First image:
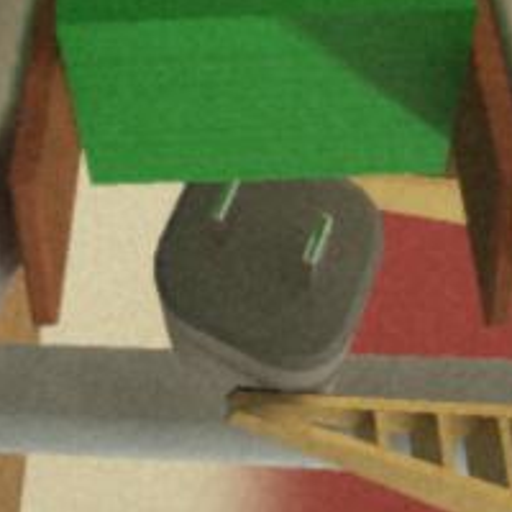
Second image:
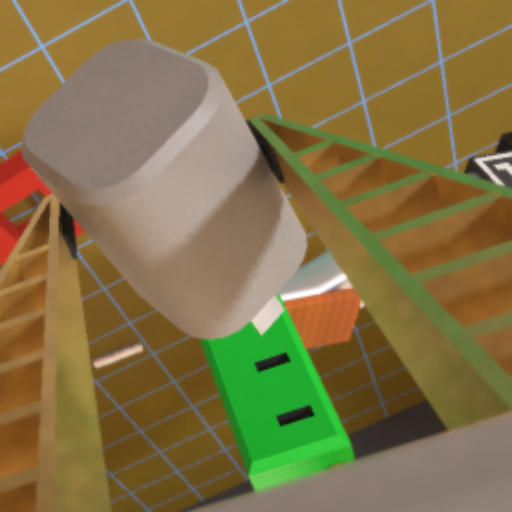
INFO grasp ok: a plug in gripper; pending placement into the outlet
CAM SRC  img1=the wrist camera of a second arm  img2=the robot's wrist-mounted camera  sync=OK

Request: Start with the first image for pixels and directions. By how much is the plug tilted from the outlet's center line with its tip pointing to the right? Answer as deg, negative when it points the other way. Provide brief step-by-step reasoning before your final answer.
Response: Tip at [271, 216]
50 mm back along its center line: [265, 300]
If it were straight, that would be at [270, 354]
The difference has a component of 5.8 px to the left
At about 6.41 px/mm, that's 5.8 / 6.41 = 0.9 mm
Its tail end leans asin(0.9 / 50) = 1° that way, so its tip points to the right
Answer: 1
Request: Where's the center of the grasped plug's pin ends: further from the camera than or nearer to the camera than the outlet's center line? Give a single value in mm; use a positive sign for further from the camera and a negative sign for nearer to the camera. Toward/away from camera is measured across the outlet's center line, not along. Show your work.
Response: The first image: tip at [271, 216], outlet at [301, 118]
The second image: tip at [245, 303], outlet at [283, 388]
Let g be the gap along the axis, d the offset away from the first image's camera, and s the offset to the right in the first image
s ≈ -3.2 mm
In the first image it looks 12.2 mm out along the axis: 0.47 g - 0.88 d - 0.02 s = 12.2
In the second image it looks -1.7 mm across the axis (right is positive): -0.98 d + 0.17 s = -1.7
Solving: g = 28.0 mm, d = 1.2 mm
Answer: 1.2
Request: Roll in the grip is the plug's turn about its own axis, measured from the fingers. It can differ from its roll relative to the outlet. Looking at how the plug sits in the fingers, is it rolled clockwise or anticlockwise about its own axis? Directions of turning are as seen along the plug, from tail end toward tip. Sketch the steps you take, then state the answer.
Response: Across its tip, its midline runs from [220, 192] to [323, 240]
Square in the fingers, that would run from [215, 218] to [327, 214]
So it's rolled about 27° anticlockwise
Answer: Anticlockwise
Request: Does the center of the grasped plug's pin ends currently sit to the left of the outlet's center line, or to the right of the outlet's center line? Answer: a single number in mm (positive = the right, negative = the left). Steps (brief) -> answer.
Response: Tip at [271, 216], outlet at [301, 118]
Gap along the axis ≈ 28.1 mm
Pushed straight in, it lands at [272, 108]
Its miss has a component of 29.0 px to the left
Scale that way ≈ 9.04 px/mm
Offset = 29.0 / 9.04 = 3.2 mm
Answer: -3.2
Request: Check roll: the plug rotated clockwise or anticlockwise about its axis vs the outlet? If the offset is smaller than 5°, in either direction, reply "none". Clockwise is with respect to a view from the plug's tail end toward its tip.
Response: Anticlockwise
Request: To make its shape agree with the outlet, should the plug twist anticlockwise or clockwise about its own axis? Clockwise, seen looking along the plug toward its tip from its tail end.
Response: Clockwise
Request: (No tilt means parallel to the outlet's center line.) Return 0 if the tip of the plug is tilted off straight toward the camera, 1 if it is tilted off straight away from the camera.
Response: 0
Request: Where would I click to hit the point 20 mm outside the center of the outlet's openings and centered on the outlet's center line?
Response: [297, 197]
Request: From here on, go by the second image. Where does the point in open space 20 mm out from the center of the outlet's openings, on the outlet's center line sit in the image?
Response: [266, 337]
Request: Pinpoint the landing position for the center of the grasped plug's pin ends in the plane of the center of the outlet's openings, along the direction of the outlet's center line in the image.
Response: [271, 377]
